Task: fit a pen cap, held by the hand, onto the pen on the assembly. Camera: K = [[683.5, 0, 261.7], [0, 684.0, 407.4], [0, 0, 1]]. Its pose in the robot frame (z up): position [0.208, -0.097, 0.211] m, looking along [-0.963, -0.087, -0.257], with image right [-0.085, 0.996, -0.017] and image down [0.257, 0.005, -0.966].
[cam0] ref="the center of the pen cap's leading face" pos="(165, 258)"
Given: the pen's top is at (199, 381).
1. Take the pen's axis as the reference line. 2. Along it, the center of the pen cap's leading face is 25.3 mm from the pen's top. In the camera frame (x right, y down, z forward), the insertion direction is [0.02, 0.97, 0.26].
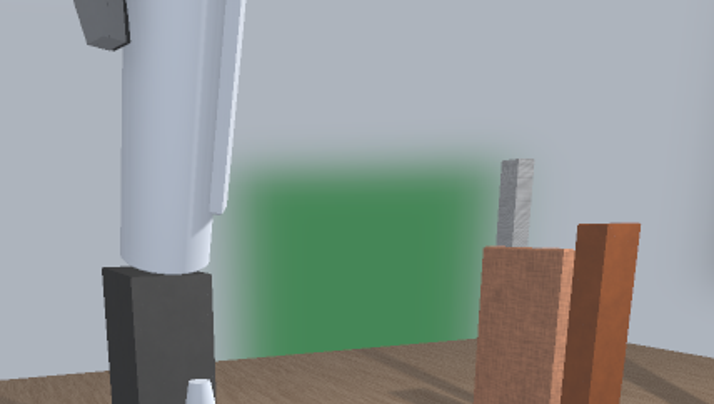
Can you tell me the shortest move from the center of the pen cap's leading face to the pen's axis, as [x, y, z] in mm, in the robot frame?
[1.1, 6.2, 0.0]
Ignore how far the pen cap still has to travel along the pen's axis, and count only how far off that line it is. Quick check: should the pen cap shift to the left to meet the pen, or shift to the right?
It should shift to the right.
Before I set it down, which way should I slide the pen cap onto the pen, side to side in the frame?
Right
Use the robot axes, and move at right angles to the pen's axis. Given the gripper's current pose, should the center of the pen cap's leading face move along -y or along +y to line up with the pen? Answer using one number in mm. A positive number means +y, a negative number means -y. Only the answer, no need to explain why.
6.2
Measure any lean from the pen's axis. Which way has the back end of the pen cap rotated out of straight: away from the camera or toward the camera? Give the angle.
Toward the camera, 18°
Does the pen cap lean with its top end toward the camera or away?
toward
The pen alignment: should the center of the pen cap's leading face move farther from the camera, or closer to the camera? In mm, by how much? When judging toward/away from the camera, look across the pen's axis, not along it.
2.3 mm closer
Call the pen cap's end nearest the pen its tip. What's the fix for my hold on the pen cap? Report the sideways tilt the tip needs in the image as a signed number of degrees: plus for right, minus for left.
6°
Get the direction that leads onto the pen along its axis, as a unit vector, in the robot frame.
[0.00, 0.00, -1.00]
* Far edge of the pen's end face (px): (199, 378)
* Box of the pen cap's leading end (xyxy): [120, 242, 208, 275]
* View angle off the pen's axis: 77°
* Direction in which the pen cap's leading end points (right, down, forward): [-0.12, 0.84, 0.53]
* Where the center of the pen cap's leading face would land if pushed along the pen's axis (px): (171, 380)
